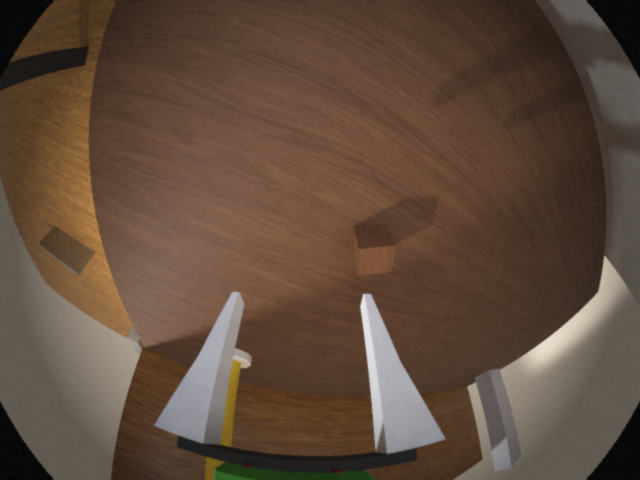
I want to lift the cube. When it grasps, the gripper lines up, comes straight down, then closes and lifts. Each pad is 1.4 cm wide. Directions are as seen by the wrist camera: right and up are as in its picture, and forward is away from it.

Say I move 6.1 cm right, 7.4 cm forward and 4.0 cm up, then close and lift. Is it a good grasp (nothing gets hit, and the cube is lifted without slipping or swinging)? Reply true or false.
true
